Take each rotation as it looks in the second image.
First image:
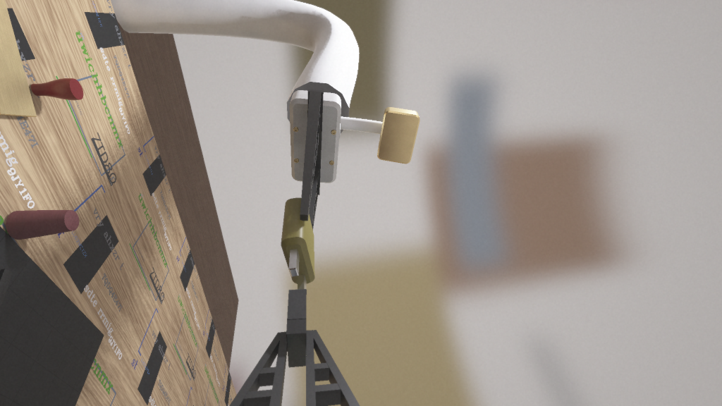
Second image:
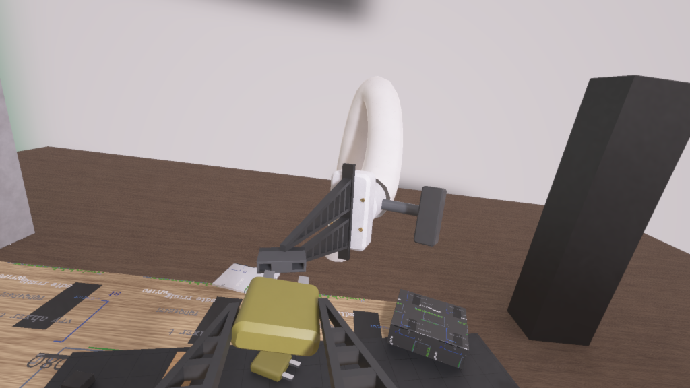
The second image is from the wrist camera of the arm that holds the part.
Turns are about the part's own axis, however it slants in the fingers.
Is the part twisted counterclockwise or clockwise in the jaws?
Clockwise
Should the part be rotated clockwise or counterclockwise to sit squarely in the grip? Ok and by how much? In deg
11 degrees counterclockwise
